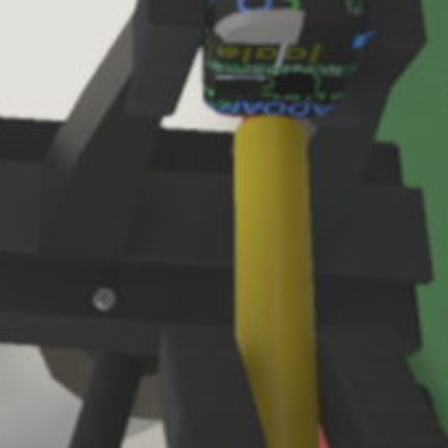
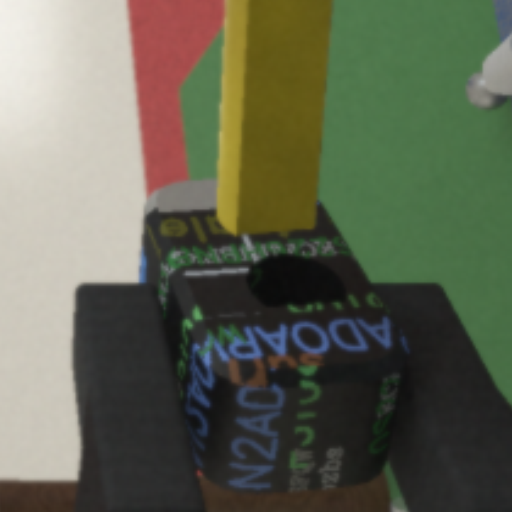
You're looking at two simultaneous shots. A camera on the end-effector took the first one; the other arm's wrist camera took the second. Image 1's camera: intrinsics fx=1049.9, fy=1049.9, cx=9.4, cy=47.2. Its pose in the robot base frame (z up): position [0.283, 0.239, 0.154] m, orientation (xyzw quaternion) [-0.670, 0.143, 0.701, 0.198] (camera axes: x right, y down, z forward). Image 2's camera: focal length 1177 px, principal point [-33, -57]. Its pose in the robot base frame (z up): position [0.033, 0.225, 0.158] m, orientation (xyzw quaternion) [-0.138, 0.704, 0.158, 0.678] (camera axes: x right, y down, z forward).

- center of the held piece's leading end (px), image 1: [270, 130]
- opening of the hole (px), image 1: [290, 87]
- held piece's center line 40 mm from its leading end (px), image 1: [276, 400]
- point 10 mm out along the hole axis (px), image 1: [294, 146]
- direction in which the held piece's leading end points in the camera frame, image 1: [0.10, -0.85, 0.51]
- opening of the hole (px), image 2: [296, 285]
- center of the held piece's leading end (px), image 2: [265, 218]
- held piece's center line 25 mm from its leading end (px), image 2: [278, 8]
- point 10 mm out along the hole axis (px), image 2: [306, 211]
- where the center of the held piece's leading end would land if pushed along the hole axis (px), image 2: [258, 278]
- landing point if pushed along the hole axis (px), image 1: [267, 82]

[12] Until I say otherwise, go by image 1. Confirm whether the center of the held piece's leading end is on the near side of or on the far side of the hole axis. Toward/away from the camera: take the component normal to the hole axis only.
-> near side

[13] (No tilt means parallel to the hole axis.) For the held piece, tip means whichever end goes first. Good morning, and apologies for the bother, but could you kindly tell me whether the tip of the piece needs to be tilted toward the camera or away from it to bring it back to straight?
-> Toward

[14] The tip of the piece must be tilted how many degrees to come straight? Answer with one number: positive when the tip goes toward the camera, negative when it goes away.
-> +3.3°

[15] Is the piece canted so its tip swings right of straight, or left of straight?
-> Right

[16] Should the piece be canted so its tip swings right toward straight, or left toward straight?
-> Left

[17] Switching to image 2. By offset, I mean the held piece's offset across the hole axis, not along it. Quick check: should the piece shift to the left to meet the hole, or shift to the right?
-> It should shift to the right.

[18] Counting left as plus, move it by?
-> -4.1 mm
